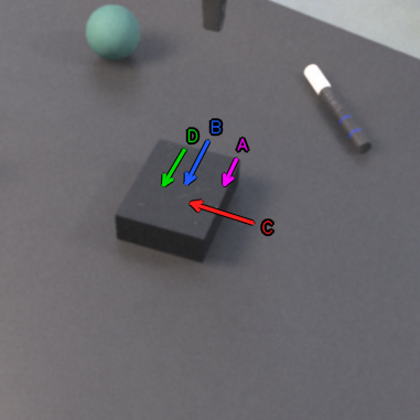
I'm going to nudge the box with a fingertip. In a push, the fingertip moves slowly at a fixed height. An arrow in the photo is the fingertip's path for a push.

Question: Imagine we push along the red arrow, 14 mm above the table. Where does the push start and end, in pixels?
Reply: From (252, 222) to (191, 203)

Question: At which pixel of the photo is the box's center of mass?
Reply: (180, 198)

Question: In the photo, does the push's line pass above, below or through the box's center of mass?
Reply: Through it

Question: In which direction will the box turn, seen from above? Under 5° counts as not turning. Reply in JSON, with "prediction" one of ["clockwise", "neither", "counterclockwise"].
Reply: {"prediction": "neither"}
